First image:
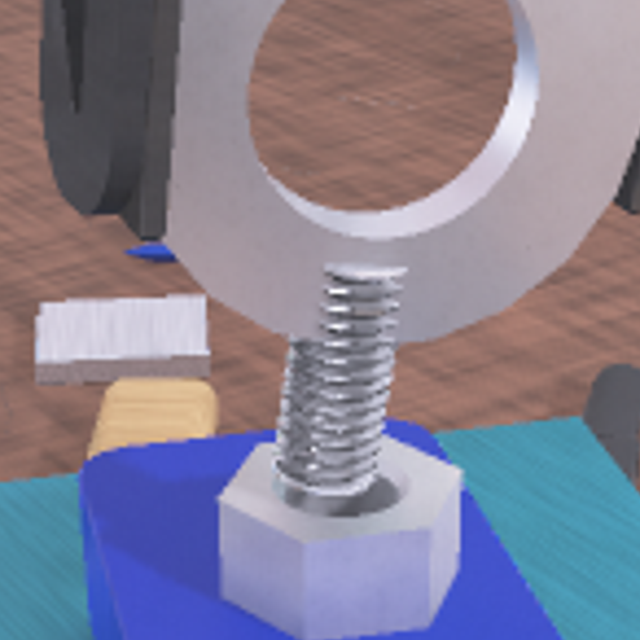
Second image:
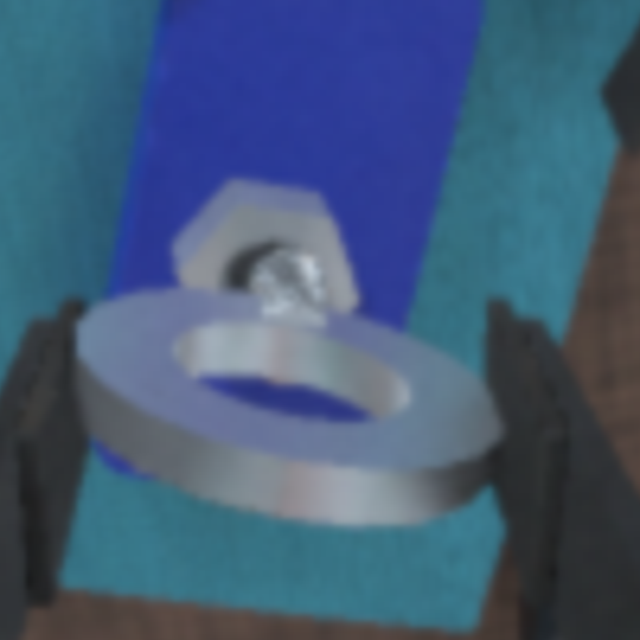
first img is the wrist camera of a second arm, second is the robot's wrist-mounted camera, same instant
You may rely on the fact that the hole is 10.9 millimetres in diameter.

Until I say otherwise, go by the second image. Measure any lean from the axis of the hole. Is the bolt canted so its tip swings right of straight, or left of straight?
Right

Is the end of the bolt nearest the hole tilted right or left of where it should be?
right

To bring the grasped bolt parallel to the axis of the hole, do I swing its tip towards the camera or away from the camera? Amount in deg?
6 deg towards

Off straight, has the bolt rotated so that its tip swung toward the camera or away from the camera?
Away from the camera
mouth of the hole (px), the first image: [341, 484]
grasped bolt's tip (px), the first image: [322, 474]
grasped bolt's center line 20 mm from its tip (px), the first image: [355, 270]
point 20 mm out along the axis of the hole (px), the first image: [340, 282]
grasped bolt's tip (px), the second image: [289, 286]
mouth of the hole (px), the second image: [269, 287]
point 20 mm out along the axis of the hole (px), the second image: [290, 349]
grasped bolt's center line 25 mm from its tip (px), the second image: [287, 356]
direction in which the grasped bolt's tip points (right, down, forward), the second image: [0.03, -0.33, 0.94]
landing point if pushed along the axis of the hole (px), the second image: [287, 281]
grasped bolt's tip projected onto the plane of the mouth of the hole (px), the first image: [322, 491]

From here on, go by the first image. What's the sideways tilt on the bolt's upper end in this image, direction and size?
Right, 9°

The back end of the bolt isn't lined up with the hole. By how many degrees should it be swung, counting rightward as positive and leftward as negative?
-9°
